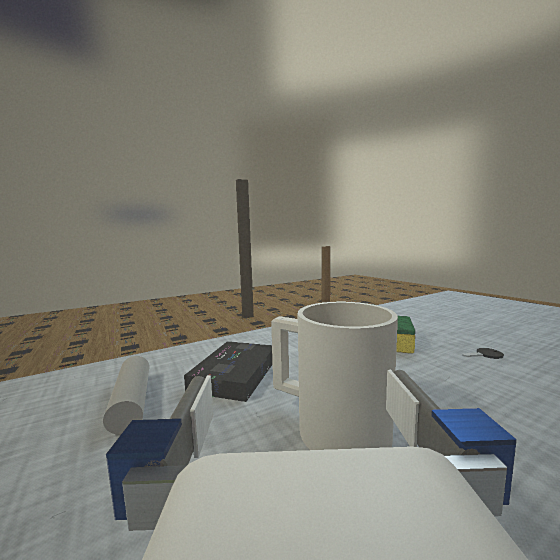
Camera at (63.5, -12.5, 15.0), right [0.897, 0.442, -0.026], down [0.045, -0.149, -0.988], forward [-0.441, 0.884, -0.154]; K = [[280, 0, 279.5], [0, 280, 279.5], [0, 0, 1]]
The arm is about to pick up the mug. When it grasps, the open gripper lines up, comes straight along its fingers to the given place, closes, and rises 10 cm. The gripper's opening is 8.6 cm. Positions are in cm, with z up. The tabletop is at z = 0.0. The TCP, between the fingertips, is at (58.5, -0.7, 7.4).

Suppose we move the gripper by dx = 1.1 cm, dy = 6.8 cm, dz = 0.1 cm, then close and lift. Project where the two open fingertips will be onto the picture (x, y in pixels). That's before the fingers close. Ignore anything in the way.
(289, 346) and (413, 342)

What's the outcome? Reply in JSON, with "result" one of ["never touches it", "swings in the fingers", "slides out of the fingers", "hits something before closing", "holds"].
{"result": "holds"}

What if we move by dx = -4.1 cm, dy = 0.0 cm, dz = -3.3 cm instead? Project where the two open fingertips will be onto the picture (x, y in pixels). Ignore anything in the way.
(159, 432) and (309, 426)

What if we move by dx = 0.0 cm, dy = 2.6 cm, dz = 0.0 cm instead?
(242, 371) and (391, 366)

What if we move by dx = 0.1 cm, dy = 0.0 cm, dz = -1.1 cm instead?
(215, 415) and (387, 409)

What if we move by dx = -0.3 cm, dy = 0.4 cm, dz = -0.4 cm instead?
(212, 396) and (379, 390)
